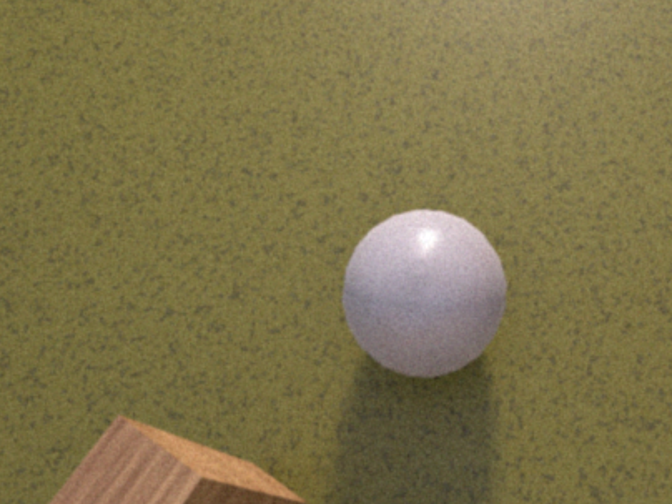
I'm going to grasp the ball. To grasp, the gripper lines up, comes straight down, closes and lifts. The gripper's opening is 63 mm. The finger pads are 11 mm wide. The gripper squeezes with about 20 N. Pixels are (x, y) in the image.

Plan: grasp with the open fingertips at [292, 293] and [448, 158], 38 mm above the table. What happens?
A finger catches its edge, and pushes it aside.
